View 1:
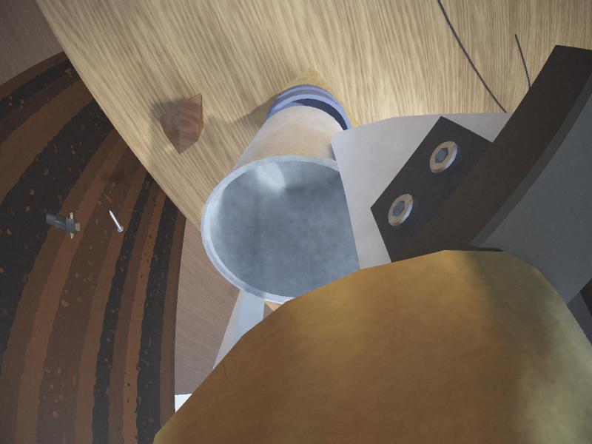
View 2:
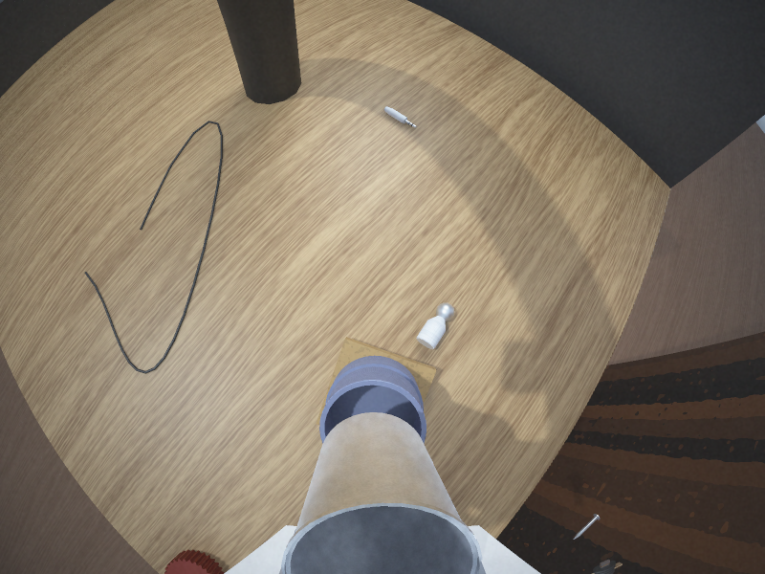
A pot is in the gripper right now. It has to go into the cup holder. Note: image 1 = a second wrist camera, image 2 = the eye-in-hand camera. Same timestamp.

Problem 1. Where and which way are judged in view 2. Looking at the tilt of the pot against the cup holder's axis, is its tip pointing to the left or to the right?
Left
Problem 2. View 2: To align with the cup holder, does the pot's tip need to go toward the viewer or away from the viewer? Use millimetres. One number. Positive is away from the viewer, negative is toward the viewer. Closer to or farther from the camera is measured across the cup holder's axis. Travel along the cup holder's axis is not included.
-4
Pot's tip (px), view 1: (301, 150)
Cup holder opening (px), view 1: (307, 139)
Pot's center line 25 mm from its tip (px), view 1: (300, 167)
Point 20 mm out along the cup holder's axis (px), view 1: (308, 147)
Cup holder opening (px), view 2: (372, 431)
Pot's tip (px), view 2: (373, 460)
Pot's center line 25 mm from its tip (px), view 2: (375, 484)
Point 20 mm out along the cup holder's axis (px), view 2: (371, 445)
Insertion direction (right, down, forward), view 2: [0.00, 0.00, 1.00]
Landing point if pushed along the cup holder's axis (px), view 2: (374, 437)
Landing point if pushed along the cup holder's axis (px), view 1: (301, 137)
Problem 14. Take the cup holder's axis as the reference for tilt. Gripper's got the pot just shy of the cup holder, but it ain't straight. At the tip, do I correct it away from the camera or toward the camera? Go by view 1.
Away
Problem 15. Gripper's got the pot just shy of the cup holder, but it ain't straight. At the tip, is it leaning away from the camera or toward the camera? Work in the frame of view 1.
Toward
